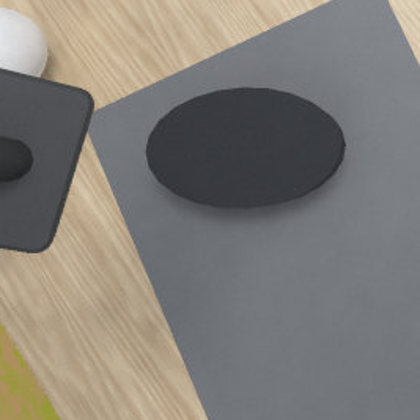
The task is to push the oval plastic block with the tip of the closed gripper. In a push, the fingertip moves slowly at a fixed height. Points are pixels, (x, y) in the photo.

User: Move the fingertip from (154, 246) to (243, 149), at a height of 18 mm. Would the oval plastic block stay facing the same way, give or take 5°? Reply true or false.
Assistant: true
